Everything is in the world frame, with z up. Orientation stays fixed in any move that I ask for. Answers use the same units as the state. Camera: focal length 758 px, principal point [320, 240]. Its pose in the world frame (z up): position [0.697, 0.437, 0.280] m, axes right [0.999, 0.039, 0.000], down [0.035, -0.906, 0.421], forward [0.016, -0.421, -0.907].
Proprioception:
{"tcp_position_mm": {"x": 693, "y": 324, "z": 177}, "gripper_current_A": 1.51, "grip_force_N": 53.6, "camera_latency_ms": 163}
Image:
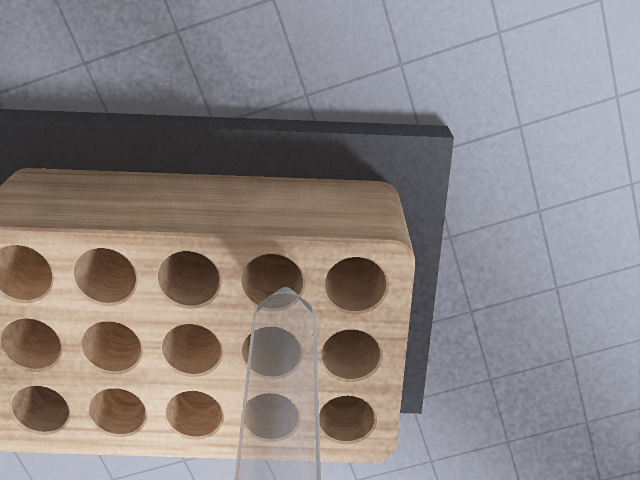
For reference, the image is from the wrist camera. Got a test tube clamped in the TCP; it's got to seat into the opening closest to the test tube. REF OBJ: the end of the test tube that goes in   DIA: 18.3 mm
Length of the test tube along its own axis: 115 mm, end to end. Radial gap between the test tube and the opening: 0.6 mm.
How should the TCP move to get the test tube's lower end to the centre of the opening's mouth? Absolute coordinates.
{"x": 688, "y": 324, "z": 170}
